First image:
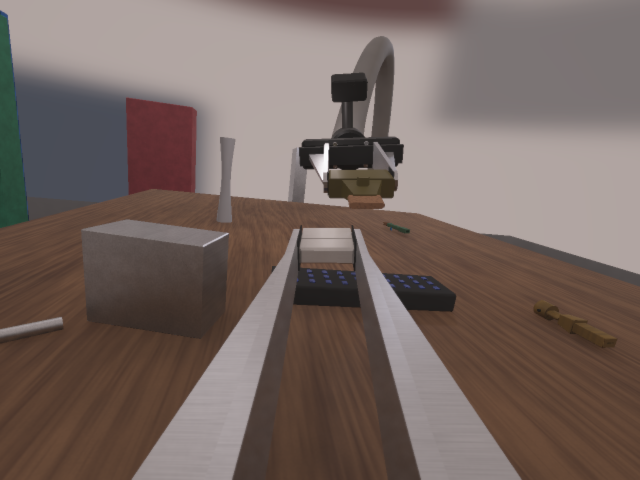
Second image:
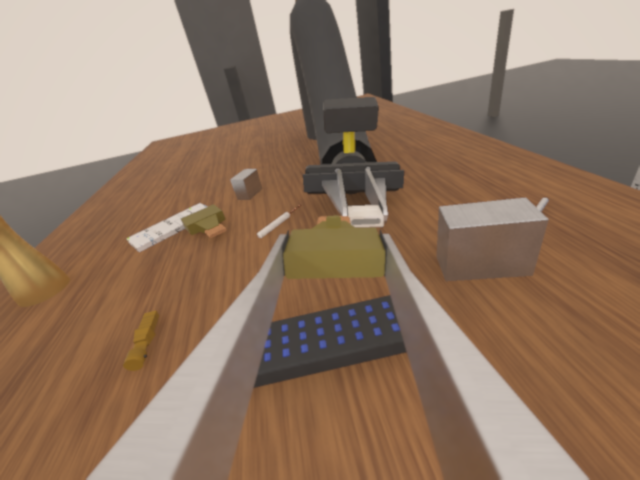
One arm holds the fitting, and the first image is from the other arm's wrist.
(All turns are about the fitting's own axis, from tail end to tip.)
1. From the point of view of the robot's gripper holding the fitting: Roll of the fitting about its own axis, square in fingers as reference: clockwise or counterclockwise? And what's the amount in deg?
1° counterclockwise
